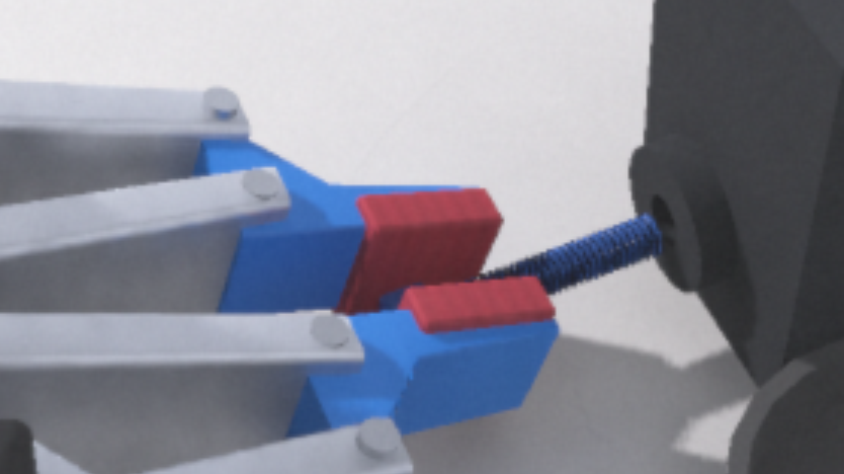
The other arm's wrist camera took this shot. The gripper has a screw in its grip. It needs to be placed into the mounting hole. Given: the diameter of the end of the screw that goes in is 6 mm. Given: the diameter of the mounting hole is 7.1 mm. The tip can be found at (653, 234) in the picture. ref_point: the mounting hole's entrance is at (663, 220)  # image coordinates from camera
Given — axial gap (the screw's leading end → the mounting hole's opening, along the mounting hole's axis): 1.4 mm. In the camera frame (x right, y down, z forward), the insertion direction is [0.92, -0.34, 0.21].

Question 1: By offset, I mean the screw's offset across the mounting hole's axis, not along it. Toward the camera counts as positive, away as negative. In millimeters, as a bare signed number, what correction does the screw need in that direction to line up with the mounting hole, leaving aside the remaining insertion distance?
1.8
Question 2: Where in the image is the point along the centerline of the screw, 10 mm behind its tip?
(584, 259)
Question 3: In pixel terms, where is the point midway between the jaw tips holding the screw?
(498, 295)
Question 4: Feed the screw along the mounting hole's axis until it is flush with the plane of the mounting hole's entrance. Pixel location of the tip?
(662, 230)
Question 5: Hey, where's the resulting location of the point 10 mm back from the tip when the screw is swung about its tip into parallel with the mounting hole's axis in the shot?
(584, 259)
